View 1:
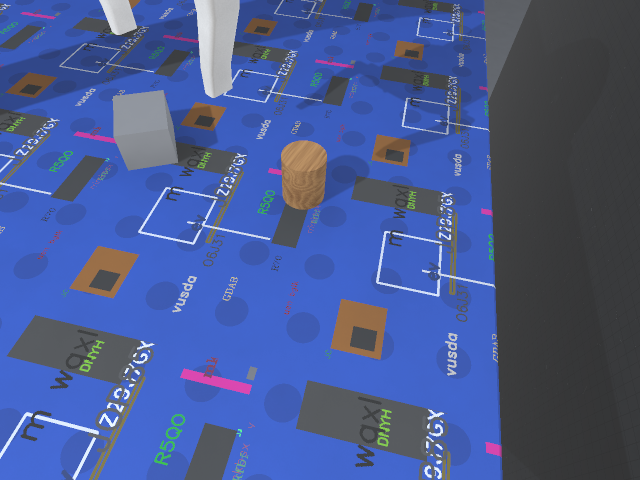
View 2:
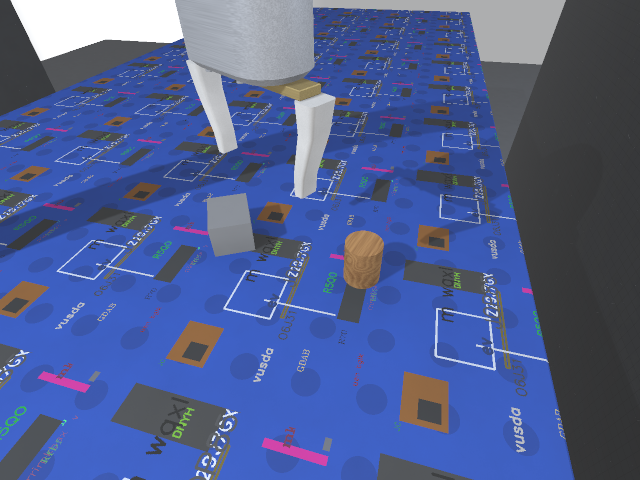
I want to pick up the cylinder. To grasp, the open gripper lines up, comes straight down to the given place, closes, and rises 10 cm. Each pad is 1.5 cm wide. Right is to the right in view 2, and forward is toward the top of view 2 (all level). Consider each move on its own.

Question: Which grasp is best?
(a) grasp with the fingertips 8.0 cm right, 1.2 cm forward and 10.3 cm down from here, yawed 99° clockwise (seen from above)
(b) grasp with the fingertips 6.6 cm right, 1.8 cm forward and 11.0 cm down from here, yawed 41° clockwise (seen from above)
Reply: (a)

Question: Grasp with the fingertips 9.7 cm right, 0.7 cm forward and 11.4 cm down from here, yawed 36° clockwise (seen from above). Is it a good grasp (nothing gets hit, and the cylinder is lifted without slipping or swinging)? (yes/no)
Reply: yes

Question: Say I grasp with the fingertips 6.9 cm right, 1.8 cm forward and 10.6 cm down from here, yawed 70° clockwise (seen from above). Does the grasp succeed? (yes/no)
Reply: no

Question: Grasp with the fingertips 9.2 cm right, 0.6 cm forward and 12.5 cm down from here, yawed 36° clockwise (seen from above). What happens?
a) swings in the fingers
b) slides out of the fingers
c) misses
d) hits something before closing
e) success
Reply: e

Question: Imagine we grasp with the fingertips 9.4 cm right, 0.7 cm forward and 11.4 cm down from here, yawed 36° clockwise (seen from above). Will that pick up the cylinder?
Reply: Yes.

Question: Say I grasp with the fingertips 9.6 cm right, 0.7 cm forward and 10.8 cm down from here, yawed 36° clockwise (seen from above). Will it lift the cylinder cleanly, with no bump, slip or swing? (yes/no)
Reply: yes

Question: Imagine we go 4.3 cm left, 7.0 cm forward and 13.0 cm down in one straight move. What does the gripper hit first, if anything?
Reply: The steel block

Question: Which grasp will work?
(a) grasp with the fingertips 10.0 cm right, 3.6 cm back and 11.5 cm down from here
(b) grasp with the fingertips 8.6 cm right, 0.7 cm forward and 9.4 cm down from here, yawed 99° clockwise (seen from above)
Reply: (b)
